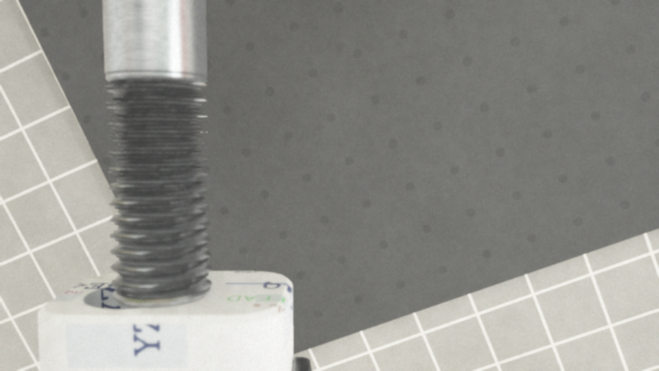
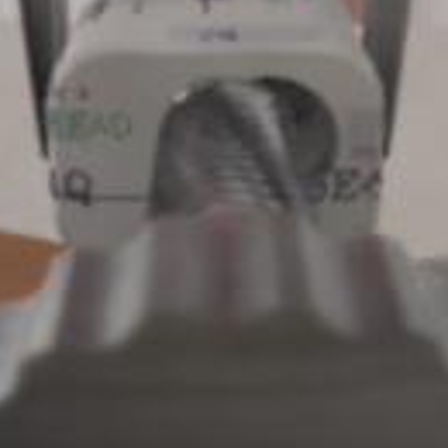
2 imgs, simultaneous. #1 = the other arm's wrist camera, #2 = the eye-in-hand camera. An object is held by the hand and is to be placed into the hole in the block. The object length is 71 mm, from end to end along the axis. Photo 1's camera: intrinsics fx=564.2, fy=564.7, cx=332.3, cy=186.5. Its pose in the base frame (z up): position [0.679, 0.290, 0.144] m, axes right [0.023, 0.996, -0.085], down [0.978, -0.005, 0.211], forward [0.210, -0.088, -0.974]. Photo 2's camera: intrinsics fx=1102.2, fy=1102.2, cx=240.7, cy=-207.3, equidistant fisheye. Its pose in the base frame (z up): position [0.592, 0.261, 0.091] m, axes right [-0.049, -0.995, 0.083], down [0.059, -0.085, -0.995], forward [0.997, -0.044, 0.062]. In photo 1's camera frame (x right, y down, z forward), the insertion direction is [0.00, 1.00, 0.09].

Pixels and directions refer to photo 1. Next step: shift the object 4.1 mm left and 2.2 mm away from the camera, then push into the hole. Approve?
Yes. It's already straight, so go ahead.
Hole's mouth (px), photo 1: (137, 294)
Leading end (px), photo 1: (163, 294)
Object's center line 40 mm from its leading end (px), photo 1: (156, 47)
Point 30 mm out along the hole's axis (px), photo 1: (131, 112)
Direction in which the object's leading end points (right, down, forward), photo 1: [0.00, 1.00, 0.09]
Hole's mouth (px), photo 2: (266, 144)
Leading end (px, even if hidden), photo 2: (226, 138)
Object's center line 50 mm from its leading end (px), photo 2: (236, 385)
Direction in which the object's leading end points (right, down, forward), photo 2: [-0.03, -0.07, 1.00]
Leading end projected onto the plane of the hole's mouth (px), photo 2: (226, 137)
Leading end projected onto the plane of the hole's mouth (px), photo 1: (163, 295)
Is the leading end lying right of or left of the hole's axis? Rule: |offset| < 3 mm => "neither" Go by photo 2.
Left
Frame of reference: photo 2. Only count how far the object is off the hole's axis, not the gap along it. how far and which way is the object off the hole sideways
4.5 mm left
